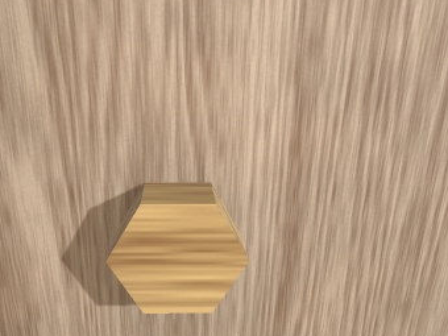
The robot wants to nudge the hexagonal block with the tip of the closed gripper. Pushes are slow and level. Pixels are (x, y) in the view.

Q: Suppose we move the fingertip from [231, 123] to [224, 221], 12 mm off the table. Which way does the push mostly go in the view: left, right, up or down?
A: down

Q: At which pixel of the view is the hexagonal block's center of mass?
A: [177, 246]

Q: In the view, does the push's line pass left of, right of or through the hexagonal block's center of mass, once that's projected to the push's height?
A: Right of it

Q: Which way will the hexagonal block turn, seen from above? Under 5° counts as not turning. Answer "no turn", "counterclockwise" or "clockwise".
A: clockwise
